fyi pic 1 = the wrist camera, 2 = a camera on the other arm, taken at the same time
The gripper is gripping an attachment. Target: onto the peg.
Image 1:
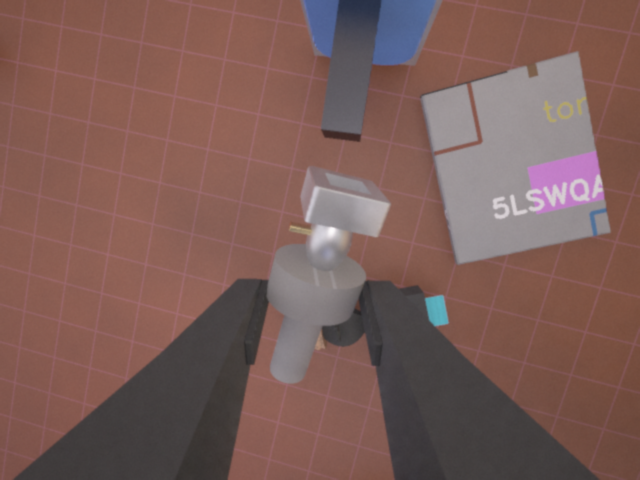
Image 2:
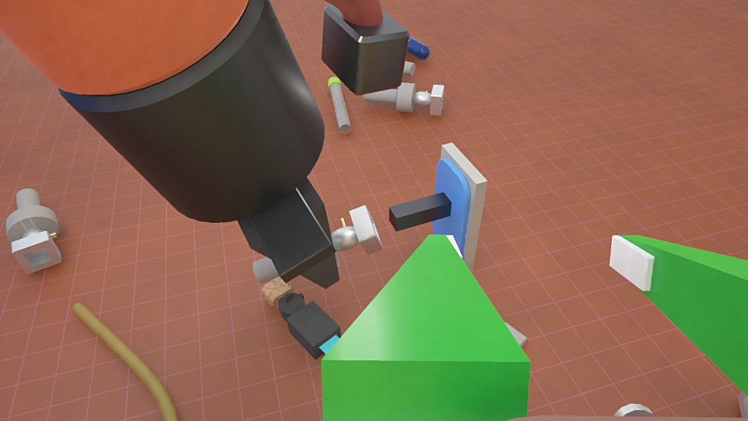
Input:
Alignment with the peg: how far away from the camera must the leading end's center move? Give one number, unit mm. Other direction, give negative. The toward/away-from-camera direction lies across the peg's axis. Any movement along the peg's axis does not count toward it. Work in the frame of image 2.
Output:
3.2

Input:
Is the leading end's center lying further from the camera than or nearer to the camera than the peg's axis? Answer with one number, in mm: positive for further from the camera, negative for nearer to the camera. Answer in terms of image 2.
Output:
-3.2

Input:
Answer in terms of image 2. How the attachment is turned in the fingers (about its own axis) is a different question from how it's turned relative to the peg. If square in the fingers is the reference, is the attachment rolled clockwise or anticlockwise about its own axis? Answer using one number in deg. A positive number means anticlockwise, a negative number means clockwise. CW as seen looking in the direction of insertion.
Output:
-6

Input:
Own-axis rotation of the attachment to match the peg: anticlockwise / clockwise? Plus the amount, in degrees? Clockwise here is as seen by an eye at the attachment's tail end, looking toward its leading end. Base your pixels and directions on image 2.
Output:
Anticlockwise, 16°

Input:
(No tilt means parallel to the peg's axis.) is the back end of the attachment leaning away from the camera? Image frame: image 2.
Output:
yes
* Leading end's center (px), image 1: (347, 183)
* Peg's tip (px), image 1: (341, 135)
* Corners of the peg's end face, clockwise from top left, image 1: (320, 129), (360, 134), (360, 142), (324, 137)
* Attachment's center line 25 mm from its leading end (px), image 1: (320, 266)
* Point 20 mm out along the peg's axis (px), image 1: (330, 214)
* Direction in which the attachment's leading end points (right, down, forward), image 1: [0.27, -0.87, -0.41]
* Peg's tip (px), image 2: (392, 219)
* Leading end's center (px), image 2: (374, 227)
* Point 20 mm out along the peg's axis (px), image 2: (357, 229)
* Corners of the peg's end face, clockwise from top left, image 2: (389, 206), (396, 218), (396, 231), (389, 220)
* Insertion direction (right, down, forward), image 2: [0.93, -0.26, 0.27]
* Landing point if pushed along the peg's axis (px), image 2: (395, 221)
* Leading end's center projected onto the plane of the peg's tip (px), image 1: (354, 136)

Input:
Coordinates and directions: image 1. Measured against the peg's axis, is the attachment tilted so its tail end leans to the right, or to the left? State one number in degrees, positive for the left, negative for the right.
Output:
9

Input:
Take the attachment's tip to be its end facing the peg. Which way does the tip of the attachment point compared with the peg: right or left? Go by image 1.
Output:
Right
